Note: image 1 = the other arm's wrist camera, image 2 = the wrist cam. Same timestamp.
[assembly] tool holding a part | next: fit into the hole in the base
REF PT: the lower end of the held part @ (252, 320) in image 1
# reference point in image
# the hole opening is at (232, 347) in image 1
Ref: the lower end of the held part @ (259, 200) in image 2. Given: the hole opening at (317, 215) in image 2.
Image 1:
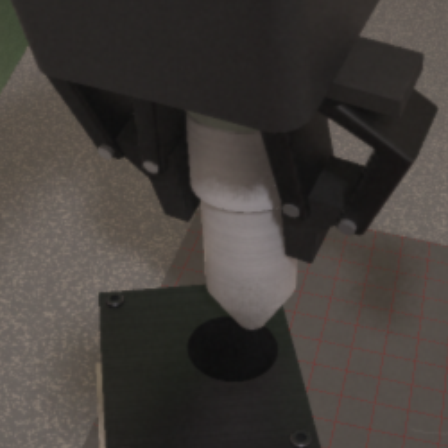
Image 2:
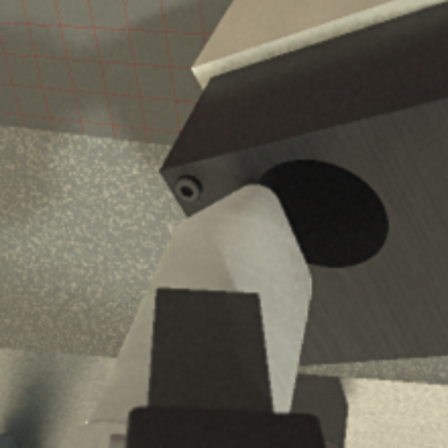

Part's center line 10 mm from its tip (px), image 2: (247, 238)
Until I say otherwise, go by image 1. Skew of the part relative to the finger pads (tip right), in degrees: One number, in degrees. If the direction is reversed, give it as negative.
4.1
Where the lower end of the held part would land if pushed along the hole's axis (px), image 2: (260, 195)
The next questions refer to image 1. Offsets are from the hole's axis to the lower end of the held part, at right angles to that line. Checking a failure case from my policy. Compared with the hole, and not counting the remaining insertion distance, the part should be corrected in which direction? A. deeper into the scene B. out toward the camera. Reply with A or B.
B
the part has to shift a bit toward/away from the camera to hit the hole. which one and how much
toward, 11.4 mm
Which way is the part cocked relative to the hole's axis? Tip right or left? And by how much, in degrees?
3.7 degrees right
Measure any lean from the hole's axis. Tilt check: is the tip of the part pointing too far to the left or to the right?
right
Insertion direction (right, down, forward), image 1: [-0.01, 0.69, 0.73]
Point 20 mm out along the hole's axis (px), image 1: (235, 301)
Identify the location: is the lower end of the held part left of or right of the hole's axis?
Right
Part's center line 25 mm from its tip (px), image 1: (251, 260)
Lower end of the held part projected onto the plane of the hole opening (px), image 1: (251, 323)
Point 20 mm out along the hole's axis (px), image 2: (302, 295)
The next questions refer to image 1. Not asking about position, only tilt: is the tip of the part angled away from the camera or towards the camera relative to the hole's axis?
Towards
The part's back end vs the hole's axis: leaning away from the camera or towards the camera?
Away
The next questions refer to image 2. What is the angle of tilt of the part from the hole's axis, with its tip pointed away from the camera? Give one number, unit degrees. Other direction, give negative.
-4.1
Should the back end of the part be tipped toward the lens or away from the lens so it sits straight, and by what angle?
Toward the lens, 4.1°
